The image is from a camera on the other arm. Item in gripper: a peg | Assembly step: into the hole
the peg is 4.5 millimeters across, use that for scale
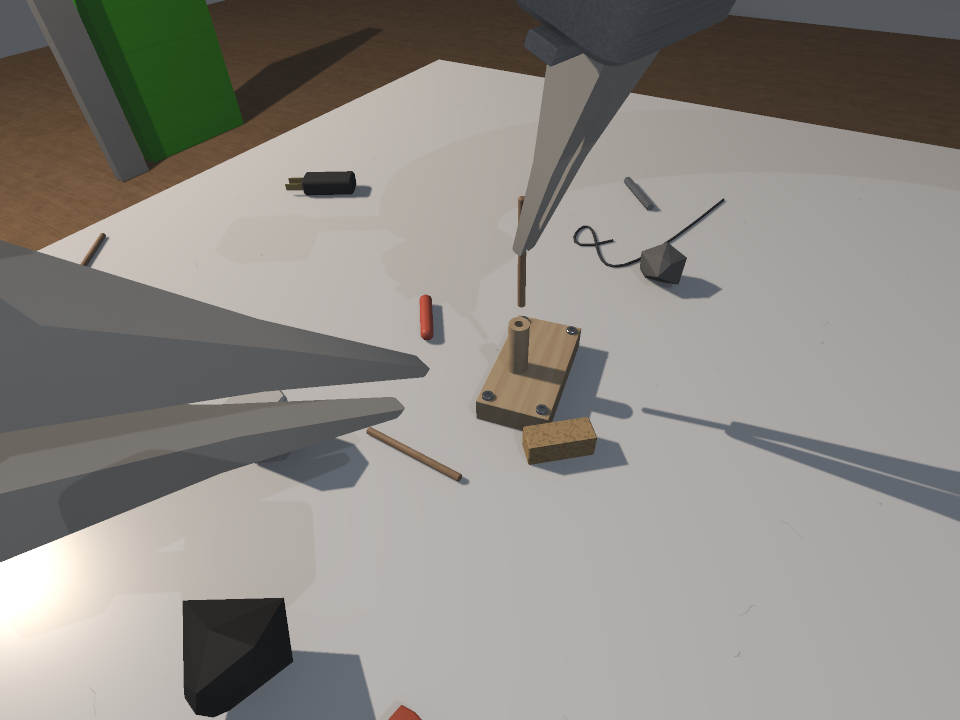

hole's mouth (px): (519, 323)
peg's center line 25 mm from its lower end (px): (521, 267)
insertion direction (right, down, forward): [0.02, 0.72, 0.69]
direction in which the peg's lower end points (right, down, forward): [0.04, 0.75, 0.66]
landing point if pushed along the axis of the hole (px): (520, 318)
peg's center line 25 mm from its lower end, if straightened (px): (522, 269)
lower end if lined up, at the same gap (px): (519, 310)
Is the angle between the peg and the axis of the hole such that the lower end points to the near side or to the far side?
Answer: near side
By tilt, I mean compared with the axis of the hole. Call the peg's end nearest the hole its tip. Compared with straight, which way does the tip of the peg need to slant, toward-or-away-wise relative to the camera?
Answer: Away from the camera
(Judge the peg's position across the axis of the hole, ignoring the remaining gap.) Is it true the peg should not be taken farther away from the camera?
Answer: Yes
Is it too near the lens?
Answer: No
